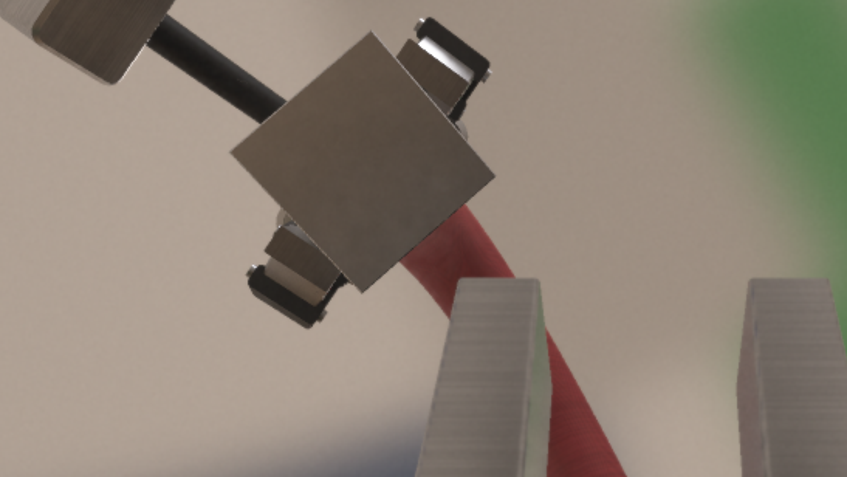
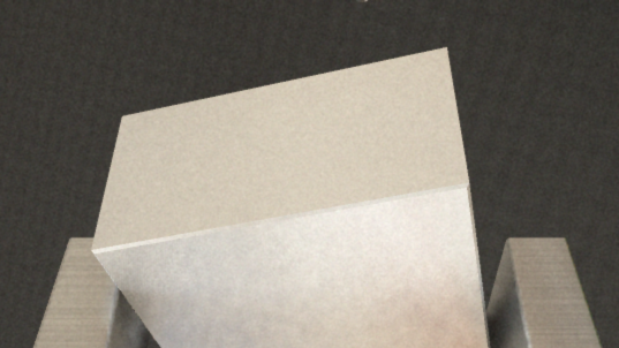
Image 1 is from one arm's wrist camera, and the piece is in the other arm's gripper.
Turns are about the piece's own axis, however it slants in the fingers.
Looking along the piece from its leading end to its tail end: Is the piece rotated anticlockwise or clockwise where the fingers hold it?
clockwise
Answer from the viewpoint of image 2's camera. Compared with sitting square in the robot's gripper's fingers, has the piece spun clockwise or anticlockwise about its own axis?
anticlockwise
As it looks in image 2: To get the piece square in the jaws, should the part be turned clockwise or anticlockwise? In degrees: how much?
clockwise, 14°
